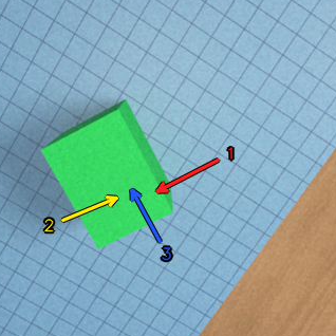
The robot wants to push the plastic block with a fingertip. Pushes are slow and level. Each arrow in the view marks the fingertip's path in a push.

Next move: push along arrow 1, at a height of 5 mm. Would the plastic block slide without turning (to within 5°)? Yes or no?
No

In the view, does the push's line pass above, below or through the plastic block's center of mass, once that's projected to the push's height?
Below it

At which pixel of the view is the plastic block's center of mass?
[112, 169]
